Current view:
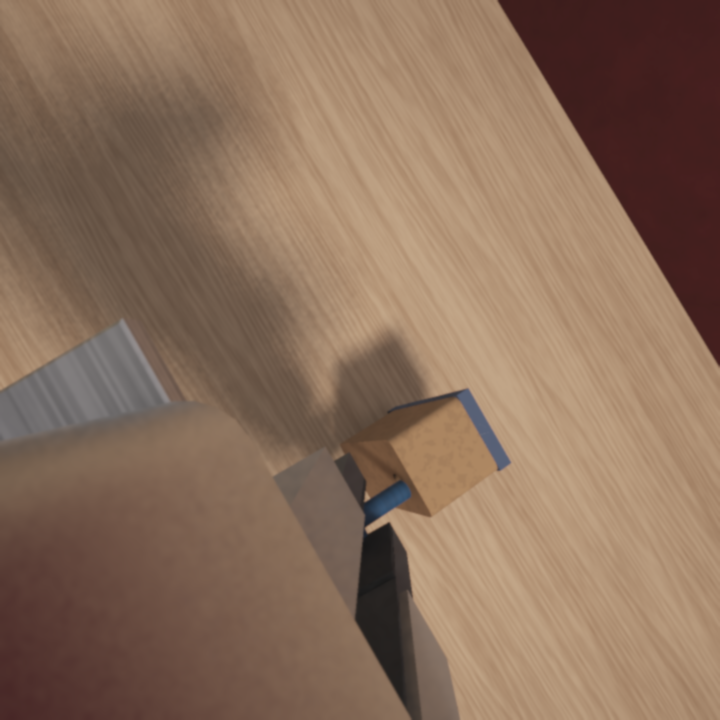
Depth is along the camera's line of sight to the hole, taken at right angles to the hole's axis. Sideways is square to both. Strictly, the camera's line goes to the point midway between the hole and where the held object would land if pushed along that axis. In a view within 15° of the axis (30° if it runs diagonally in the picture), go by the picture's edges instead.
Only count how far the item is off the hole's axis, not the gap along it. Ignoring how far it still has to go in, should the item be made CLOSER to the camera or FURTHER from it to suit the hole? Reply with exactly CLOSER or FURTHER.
FURTHER
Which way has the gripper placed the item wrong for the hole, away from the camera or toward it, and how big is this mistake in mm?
Toward the camera, 7.5 mm.
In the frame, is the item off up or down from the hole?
down
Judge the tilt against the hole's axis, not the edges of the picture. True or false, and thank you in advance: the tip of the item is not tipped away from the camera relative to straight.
False
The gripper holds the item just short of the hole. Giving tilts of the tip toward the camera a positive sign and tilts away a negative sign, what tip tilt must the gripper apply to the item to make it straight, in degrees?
+12°
